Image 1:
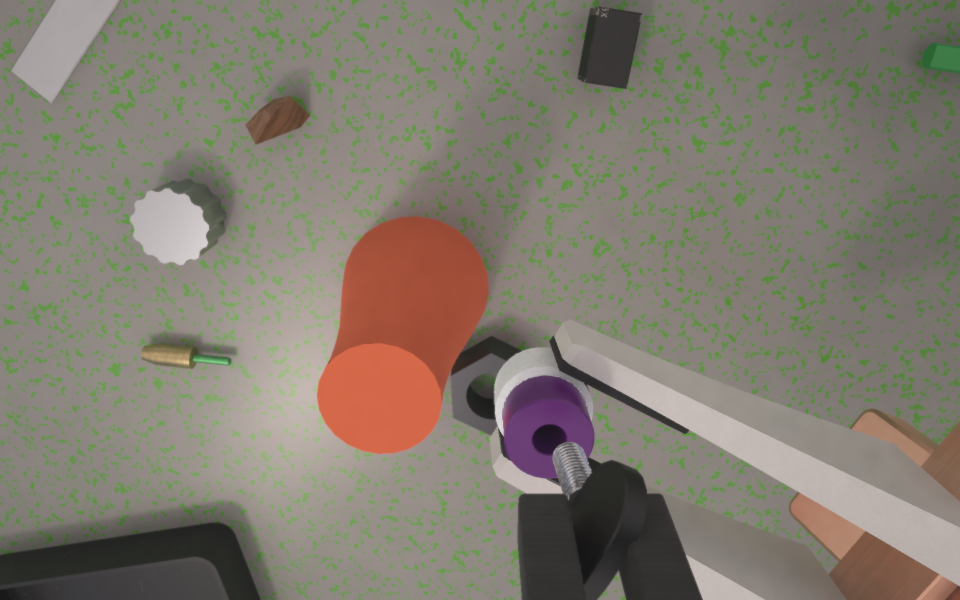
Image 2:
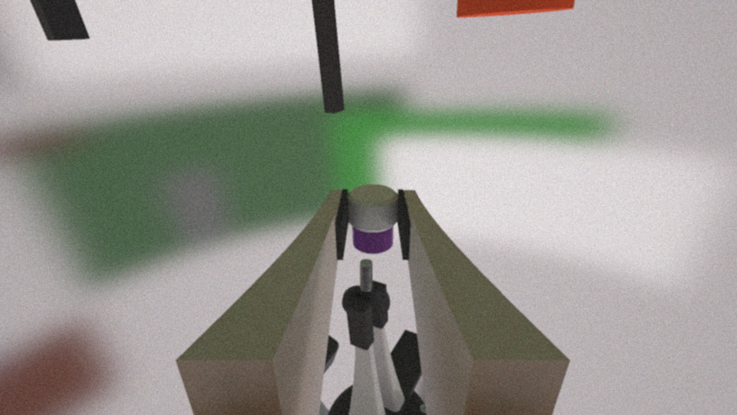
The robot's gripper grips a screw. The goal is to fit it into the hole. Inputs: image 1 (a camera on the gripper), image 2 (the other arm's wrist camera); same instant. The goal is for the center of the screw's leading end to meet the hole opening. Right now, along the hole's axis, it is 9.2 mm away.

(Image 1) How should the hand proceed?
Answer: Tilt the screw's back end 4 deg left and 2 deg to the near side, pivoting on its tip. Shift the screw 2.8 mm left and 1.5 mm to the far side. Then push it straight in.
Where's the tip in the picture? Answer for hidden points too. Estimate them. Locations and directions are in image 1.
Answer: (568, 455)
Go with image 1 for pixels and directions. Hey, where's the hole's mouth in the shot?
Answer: (549, 440)
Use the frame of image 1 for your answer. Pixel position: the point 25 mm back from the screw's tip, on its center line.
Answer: (600, 546)
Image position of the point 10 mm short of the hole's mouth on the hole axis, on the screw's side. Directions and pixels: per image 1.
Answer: (554, 467)
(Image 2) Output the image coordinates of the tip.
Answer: (366, 262)
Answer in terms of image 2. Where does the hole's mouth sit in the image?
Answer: (372, 243)
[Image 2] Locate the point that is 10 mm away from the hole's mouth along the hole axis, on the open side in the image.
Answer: (373, 261)
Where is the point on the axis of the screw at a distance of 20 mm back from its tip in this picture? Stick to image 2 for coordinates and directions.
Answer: (366, 298)
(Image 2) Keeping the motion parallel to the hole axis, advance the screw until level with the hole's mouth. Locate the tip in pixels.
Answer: (366, 244)
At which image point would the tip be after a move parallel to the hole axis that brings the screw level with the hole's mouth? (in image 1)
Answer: (562, 430)
